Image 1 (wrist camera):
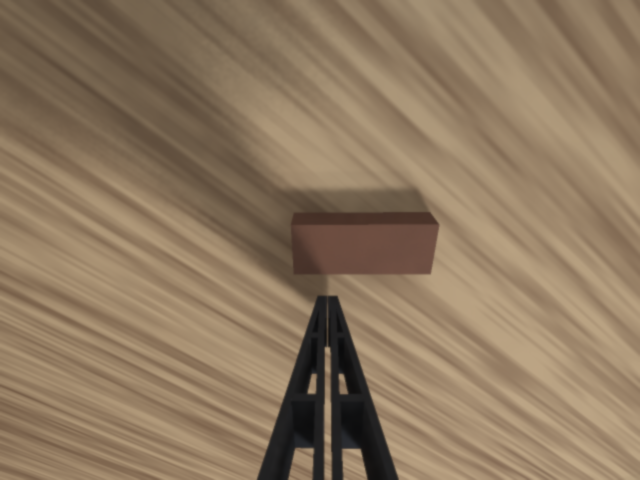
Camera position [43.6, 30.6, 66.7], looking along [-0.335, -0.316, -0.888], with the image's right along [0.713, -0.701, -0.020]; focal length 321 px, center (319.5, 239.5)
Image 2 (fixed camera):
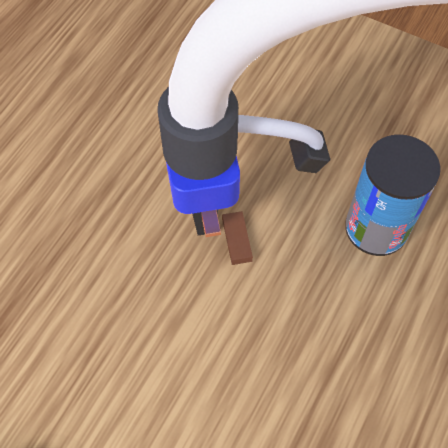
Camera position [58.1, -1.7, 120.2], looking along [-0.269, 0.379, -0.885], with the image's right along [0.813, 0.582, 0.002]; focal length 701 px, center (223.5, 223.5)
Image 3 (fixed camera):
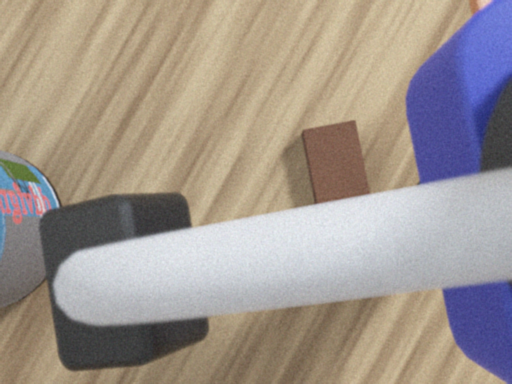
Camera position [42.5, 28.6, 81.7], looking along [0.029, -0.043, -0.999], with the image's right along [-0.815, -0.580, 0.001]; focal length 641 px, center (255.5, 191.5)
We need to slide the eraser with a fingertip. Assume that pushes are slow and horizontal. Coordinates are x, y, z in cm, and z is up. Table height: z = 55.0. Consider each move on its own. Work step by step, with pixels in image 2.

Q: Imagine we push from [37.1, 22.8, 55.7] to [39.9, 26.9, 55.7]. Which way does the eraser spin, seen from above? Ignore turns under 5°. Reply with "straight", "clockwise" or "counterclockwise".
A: Center of mass: [237, 237]
Path: [195, 238] to [241, 224]
Looking along the push, its line passes 1.3 cm left of the center of mass.
Pushing on the left turns it clockwise.
Answer: clockwise

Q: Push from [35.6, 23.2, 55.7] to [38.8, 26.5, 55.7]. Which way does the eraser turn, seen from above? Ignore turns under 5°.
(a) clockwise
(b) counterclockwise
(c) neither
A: Center of mass: [237, 237]
Path: [186, 228] to [230, 221]
Looking along the push, its line passes 2.0 cm left of the center of mass.
Pushing on the left turns it clockwise.
Answer: a

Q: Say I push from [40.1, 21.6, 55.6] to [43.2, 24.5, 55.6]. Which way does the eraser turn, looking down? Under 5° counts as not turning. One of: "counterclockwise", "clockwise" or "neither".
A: Center of mass: [237, 237]
Path: [212, 262] to [253, 258]
Looking along the push, its line passes 2.5 cm right of the center of mass.
Pushing on the right turns it counterclockwise.
Answer: counterclockwise
